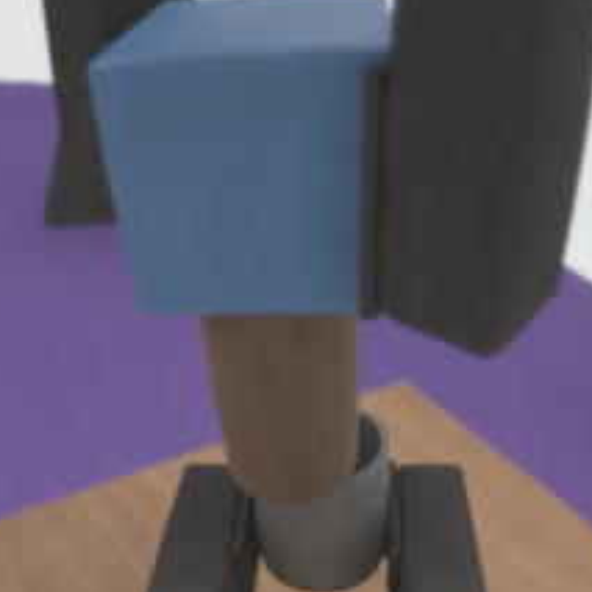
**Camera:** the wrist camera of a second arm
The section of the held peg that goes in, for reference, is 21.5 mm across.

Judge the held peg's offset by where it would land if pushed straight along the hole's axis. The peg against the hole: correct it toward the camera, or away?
away
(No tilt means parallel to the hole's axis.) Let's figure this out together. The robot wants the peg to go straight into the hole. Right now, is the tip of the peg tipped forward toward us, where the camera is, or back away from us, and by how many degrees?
Back away from us, 12 degrees.
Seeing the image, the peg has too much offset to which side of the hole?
The left
